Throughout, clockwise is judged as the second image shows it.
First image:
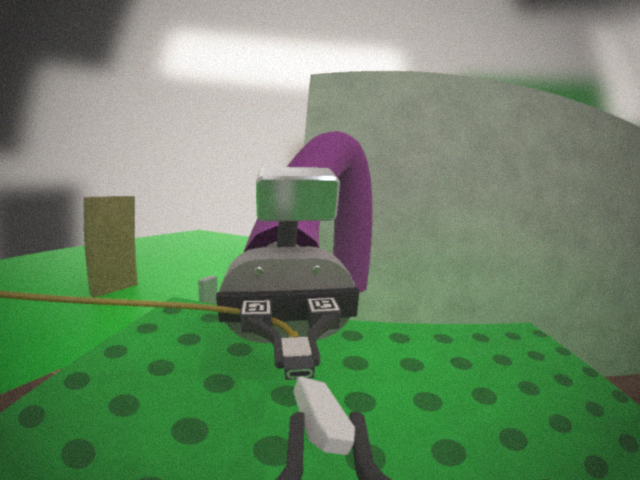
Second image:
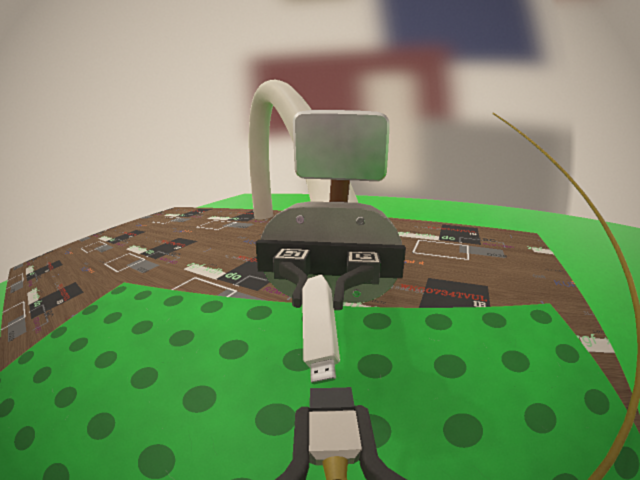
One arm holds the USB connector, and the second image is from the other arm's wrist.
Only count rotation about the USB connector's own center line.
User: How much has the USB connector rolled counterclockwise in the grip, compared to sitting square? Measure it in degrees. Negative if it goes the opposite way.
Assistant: 18.7
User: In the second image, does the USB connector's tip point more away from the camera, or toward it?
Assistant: Toward
